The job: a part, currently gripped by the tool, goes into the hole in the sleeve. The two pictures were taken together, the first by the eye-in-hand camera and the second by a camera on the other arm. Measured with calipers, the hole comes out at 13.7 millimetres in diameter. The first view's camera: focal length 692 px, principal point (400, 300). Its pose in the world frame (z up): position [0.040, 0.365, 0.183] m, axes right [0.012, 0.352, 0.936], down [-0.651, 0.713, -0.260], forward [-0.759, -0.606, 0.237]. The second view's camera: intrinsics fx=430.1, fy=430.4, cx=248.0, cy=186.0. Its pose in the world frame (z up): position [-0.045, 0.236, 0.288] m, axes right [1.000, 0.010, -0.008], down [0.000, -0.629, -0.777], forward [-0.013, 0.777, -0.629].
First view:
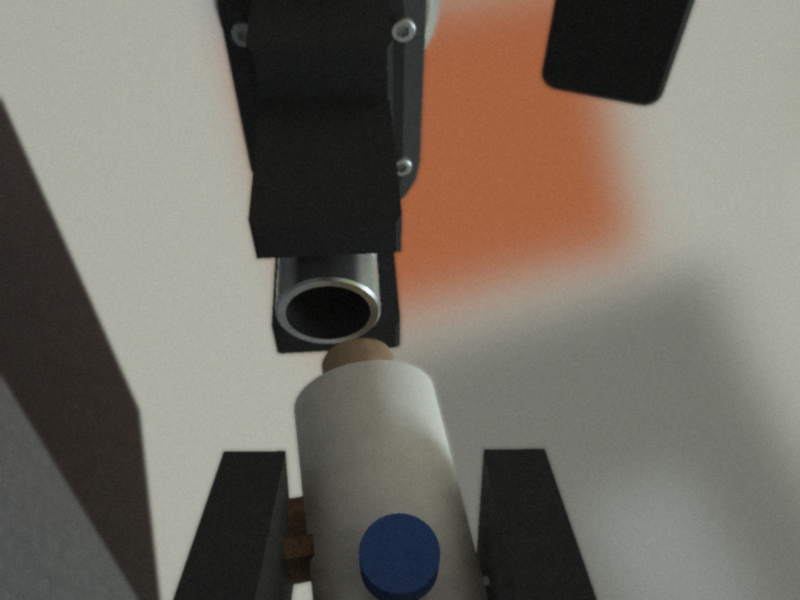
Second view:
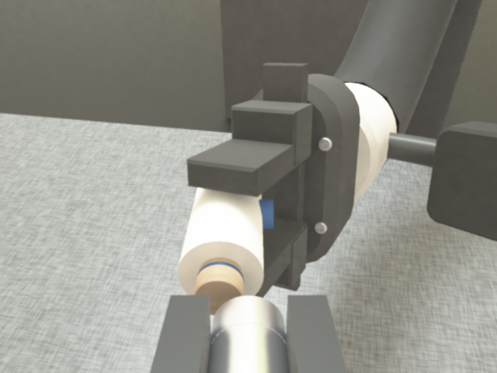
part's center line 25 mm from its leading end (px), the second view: (224, 238)
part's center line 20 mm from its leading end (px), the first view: (376, 468)
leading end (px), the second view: (218, 298)
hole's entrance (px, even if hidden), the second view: (248, 324)
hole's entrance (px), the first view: (328, 313)

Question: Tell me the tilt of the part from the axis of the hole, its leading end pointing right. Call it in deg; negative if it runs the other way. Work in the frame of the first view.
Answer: -6.3

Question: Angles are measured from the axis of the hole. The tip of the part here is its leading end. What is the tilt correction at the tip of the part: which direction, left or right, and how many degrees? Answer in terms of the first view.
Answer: Right, 6.3°
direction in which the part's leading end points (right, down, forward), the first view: [-0.18, -0.75, 0.64]
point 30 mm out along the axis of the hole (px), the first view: (330, 488)
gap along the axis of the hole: 4.1 mm

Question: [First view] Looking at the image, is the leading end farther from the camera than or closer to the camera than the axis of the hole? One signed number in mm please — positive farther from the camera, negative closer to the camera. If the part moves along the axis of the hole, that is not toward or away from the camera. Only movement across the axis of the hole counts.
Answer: 7.1

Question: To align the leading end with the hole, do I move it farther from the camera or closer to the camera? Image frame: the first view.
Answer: closer
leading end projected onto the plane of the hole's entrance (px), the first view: (356, 339)
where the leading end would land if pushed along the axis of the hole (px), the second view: (217, 309)
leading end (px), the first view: (357, 359)

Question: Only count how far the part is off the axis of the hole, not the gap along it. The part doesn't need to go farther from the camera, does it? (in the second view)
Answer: Yes, it does.
